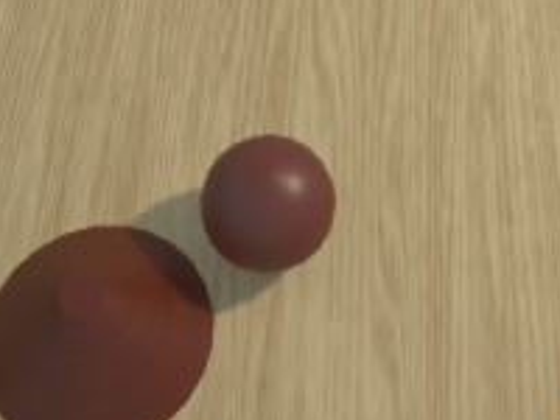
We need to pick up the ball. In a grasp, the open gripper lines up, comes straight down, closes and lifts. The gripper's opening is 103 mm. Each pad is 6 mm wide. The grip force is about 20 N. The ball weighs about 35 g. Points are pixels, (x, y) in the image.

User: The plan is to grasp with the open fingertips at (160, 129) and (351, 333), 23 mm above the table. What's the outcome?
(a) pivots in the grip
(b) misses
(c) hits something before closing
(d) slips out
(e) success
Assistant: e
